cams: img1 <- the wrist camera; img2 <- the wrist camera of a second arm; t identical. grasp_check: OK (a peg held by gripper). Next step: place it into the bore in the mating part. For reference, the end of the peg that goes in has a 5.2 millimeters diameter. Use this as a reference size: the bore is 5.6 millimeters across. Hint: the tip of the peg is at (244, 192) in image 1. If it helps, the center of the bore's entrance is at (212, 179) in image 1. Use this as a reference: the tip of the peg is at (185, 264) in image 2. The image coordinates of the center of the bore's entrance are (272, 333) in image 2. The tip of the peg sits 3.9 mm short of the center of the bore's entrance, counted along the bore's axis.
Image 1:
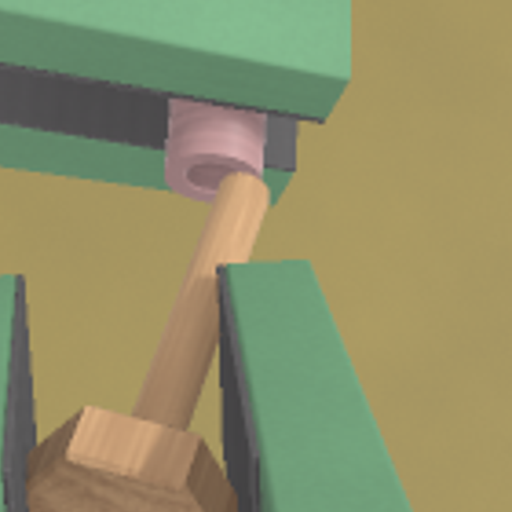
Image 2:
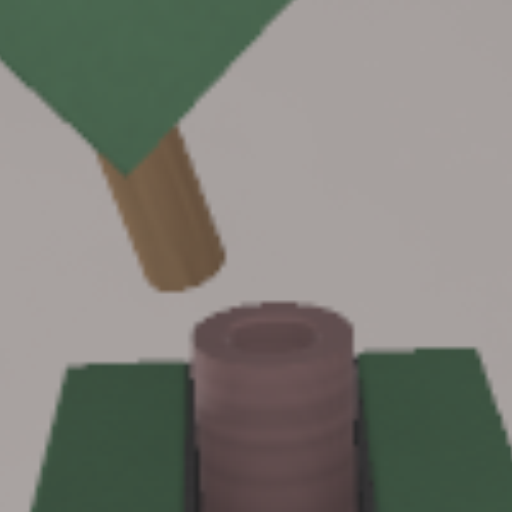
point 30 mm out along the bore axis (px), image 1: (190, 451)
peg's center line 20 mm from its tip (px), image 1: (192, 334)
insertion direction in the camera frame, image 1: [0.07, -0.91, 0.42]
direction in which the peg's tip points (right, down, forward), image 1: [0.25, -0.71, 0.66]
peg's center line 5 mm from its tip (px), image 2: (160, 201)
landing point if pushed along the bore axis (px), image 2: (188, 322)
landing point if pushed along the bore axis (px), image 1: (247, 158)
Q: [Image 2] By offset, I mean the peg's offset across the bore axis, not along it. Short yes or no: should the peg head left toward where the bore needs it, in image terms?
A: No
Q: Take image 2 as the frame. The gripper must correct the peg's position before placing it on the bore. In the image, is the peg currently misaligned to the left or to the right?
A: To the left
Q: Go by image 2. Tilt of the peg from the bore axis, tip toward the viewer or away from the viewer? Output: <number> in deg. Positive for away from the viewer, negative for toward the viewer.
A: 15
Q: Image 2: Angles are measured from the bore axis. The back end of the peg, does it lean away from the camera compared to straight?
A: No
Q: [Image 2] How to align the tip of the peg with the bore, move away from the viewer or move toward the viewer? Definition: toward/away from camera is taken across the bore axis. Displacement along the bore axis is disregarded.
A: toward
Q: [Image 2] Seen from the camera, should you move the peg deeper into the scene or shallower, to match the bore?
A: Shallower
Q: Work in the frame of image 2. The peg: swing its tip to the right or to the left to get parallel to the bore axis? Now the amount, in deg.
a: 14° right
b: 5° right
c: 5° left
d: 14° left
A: d
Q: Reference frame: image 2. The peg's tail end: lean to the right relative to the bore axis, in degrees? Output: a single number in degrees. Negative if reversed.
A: -14
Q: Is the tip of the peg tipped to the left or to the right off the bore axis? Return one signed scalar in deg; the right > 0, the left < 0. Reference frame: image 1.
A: 11
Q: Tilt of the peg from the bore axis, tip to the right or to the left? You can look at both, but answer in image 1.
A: right
